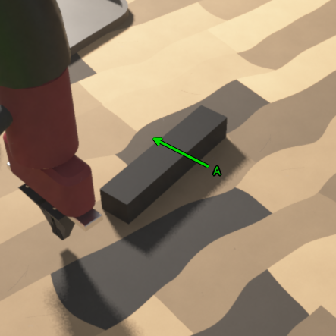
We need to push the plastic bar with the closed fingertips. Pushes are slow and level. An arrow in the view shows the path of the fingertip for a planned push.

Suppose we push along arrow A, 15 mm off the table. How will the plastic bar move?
It slides, and turns counterclockwise by about 40° (seen from above).
